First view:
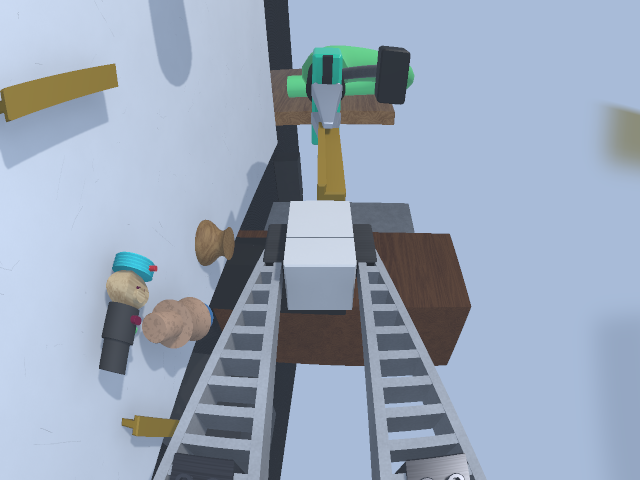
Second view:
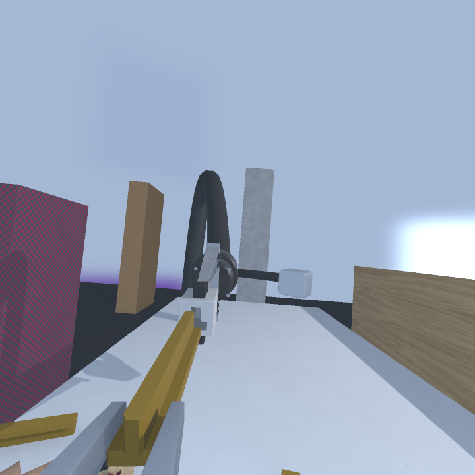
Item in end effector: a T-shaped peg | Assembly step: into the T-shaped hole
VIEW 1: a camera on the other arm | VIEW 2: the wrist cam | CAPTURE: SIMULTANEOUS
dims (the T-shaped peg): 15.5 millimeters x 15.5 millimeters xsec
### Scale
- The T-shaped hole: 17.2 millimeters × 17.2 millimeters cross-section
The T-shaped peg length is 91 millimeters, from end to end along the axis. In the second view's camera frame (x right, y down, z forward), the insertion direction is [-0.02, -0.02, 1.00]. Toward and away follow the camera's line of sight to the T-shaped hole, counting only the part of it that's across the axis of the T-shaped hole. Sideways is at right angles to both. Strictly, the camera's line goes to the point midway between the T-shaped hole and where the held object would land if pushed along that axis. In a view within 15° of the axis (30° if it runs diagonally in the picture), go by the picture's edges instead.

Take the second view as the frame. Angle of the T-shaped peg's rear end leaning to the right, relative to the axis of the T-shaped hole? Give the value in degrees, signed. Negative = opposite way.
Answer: 0
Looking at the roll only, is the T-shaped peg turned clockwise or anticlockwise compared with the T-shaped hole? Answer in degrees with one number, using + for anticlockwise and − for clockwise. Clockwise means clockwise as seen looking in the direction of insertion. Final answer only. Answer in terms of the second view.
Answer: +1
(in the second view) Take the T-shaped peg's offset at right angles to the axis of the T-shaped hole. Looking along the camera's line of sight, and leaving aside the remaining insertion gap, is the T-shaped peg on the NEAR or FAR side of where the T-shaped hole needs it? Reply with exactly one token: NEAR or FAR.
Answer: NEAR
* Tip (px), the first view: (331, 197)
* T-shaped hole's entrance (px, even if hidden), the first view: (319, 223)
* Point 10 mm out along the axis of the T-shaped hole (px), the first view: (319, 211)
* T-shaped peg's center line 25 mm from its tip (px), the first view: (330, 174)
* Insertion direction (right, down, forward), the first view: [0.00, 0.65, -0.76]
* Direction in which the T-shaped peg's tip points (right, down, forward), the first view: [0.00, 0.65, -0.76]
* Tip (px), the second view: (189, 322)
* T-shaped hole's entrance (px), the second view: (195, 318)
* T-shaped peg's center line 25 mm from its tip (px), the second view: (181, 339)
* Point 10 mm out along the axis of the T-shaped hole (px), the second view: (193, 323)
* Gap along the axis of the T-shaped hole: 24 mm
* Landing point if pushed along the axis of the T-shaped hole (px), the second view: (195, 310)
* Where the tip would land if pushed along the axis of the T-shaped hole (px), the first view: (332, 224)
